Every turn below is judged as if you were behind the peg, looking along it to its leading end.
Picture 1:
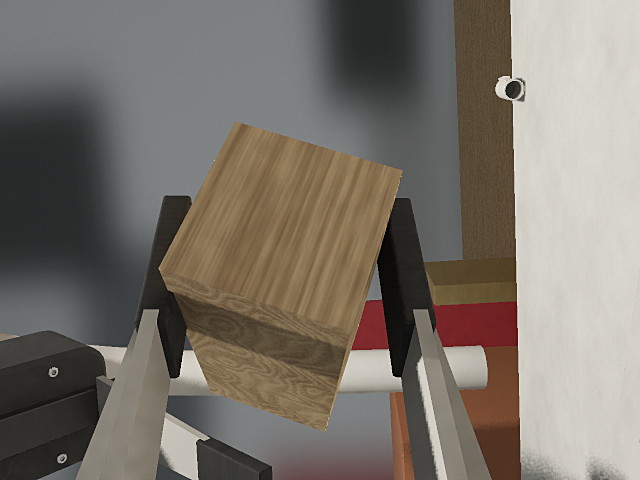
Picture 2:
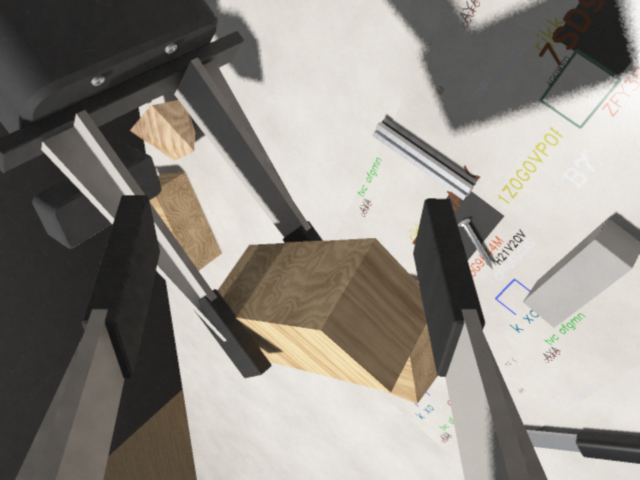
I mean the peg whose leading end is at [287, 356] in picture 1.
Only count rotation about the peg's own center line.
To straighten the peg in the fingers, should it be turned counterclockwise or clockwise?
counterclockwise
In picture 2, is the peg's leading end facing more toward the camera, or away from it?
toward
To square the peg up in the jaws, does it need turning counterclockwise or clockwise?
counterclockwise
